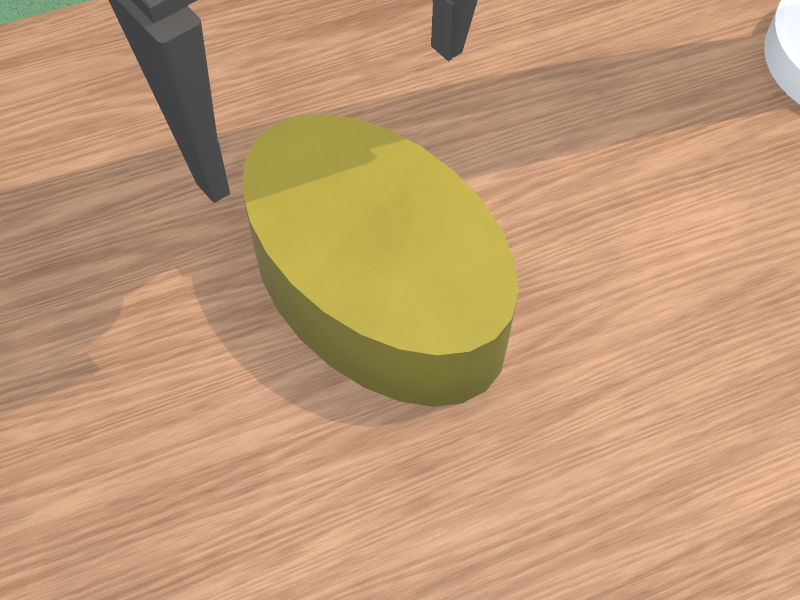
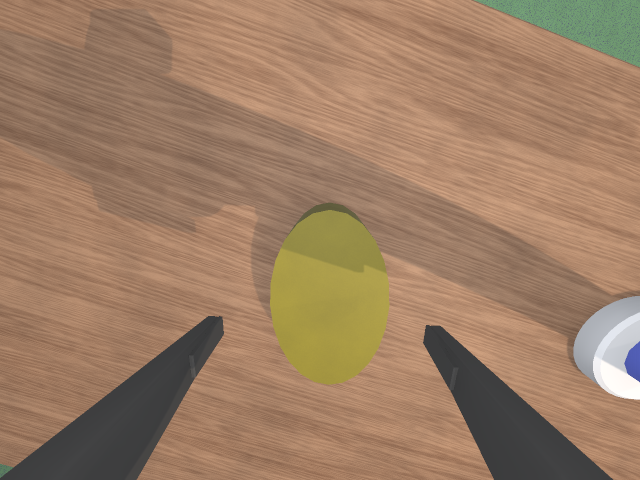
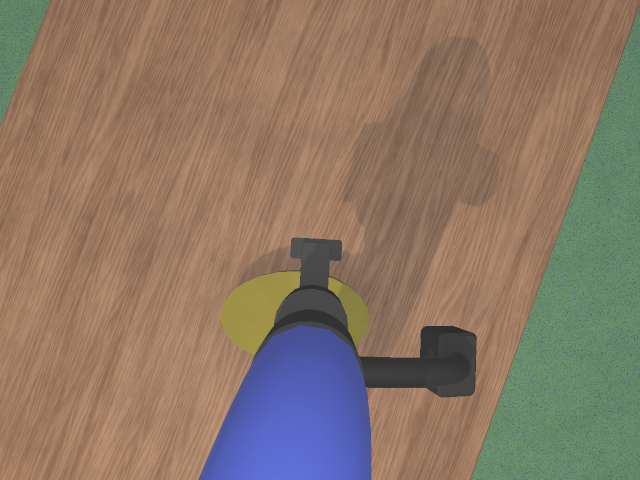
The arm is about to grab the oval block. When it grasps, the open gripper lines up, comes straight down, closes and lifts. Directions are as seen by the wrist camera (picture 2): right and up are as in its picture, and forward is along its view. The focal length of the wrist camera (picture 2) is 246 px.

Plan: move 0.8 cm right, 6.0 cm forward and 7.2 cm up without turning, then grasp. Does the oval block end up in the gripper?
No

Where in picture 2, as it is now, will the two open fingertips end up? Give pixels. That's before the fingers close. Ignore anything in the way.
(266, 197) and (399, 201)
